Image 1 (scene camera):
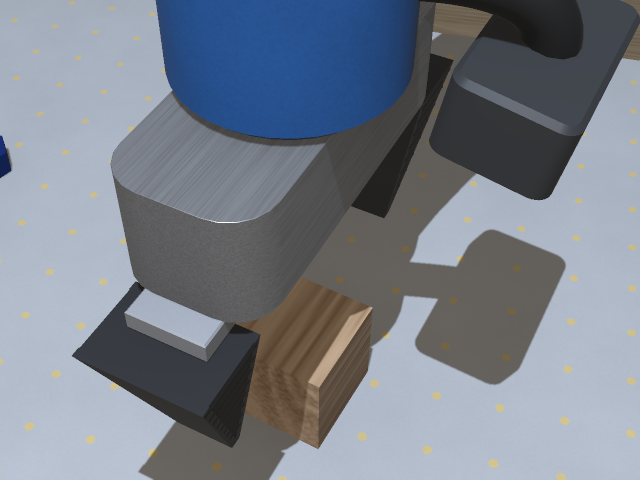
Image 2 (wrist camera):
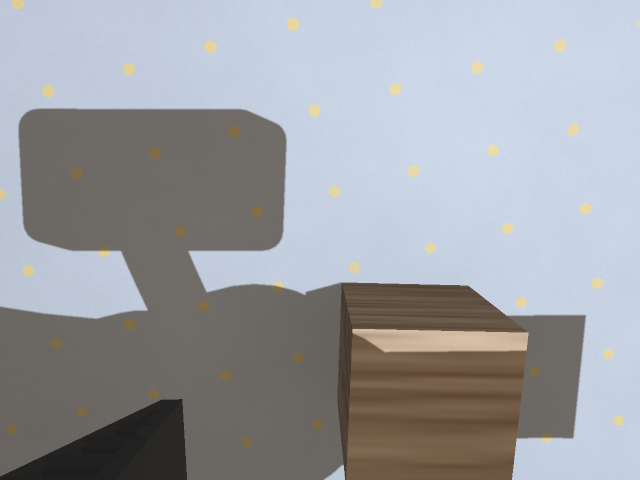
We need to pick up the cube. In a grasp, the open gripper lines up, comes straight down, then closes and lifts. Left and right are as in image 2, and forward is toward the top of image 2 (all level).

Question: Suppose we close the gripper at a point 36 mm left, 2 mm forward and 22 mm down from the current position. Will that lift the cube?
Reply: No.
